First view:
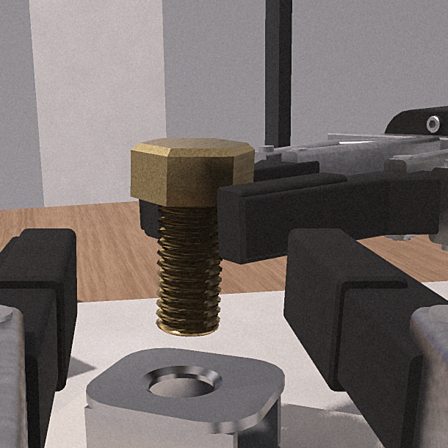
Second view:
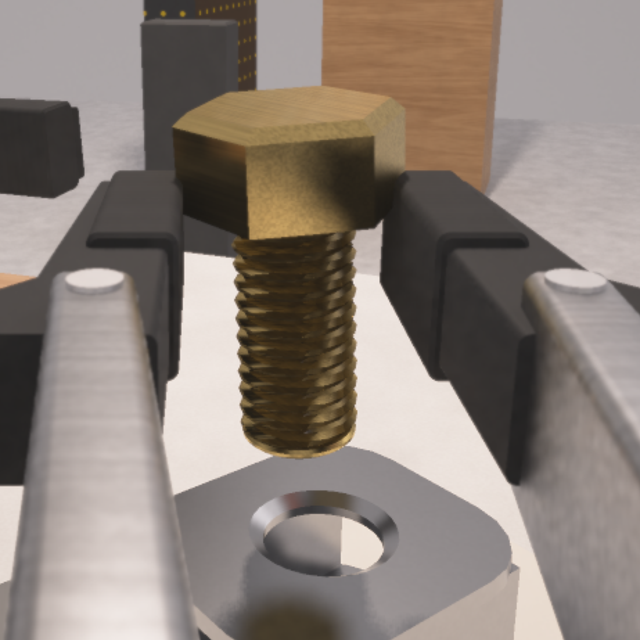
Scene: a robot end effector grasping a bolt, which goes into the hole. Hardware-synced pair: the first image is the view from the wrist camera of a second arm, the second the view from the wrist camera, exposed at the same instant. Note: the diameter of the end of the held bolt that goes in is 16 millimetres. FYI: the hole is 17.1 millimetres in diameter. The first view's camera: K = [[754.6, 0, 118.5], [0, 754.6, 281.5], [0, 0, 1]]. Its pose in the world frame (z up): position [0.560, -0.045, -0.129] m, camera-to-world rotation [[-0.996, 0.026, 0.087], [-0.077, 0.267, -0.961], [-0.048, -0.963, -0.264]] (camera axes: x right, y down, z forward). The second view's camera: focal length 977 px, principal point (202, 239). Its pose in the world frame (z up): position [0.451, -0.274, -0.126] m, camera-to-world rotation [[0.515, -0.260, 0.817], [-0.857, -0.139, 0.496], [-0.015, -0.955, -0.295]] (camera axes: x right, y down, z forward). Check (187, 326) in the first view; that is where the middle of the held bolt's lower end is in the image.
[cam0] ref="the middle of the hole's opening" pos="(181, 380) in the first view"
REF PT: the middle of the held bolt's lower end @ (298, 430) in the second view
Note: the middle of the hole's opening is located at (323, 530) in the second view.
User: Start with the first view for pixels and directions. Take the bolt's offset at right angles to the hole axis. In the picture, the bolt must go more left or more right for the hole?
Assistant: More left
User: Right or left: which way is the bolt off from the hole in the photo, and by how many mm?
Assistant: Right, 1.9 mm
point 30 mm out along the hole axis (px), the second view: (328, 333)
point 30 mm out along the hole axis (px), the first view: (178, 267)
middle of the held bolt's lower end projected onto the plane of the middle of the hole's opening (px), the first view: (189, 385)
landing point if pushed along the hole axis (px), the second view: (297, 530)
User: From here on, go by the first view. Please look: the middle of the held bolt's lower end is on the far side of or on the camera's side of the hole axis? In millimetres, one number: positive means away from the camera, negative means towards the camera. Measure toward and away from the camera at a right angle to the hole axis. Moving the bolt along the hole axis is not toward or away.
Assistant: -3.2
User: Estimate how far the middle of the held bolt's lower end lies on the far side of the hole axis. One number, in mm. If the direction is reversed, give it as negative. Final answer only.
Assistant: -3.2
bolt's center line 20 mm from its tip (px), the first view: (190, 247)
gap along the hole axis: 15.8 mm
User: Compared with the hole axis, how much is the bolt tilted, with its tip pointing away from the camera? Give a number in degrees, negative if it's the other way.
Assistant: 1
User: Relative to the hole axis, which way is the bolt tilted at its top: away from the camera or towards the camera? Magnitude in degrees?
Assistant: towards, 1°
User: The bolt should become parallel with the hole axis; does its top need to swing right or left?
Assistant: left
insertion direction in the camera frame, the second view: [0.02, 0.96, 0.29]
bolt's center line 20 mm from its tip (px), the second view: (294, 294)
